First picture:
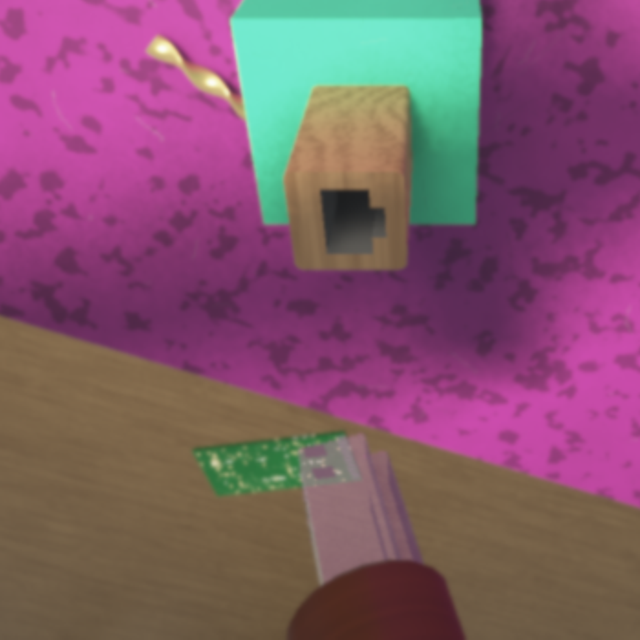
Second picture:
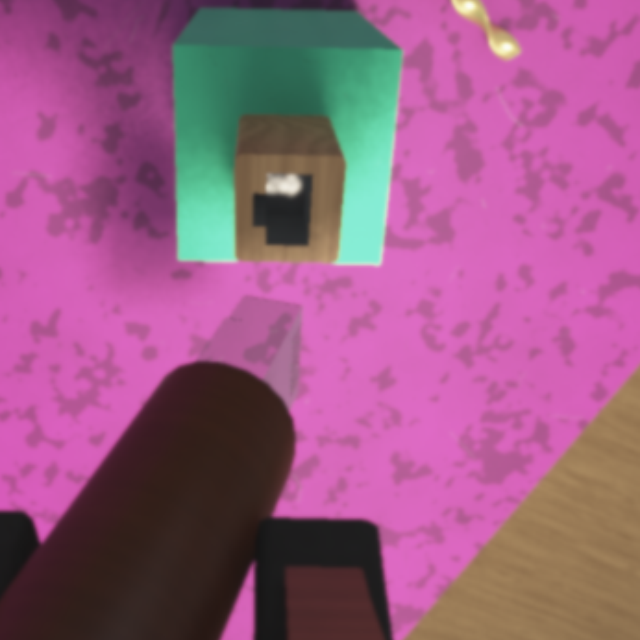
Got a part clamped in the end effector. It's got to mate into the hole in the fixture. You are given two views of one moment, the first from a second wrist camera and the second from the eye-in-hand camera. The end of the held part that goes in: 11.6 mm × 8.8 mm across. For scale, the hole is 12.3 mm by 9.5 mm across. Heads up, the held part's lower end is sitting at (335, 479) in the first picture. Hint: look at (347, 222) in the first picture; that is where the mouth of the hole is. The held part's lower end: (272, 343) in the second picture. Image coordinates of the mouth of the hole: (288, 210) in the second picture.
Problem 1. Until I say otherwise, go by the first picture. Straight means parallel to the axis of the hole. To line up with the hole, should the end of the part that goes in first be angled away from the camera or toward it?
toward
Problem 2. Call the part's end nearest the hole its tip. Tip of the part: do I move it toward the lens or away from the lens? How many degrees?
Toward the lens, 8°
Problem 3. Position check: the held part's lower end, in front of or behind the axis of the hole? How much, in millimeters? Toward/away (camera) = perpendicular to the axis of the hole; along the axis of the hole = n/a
In front, 1 mm
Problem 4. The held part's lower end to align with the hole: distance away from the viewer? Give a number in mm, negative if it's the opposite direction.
1
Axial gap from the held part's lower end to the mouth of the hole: 44 mm
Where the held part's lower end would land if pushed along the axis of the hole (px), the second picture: (268, 210)
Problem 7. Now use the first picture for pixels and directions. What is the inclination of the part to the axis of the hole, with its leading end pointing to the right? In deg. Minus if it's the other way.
-17
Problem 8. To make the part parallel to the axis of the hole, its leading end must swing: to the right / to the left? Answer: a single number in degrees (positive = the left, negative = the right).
-17
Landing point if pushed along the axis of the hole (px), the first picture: (369, 222)
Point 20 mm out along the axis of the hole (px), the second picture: (293, 258)
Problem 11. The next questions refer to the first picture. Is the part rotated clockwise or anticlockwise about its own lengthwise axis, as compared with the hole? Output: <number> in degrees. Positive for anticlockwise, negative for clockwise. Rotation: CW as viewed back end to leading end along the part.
0
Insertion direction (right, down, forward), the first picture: [0.00, -0.55, 0.84]
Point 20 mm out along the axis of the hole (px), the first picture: (331, 314)
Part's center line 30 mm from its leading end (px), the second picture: (160, 543)
